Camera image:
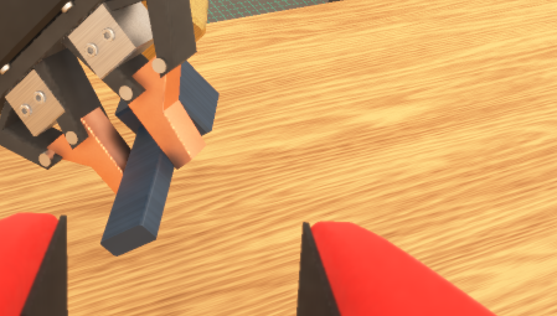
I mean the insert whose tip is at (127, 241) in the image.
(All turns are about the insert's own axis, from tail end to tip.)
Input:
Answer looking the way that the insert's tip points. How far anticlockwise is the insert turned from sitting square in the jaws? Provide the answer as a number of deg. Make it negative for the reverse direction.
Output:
6.5
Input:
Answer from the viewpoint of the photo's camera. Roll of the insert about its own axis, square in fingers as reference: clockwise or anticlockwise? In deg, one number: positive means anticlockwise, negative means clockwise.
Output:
-6.5
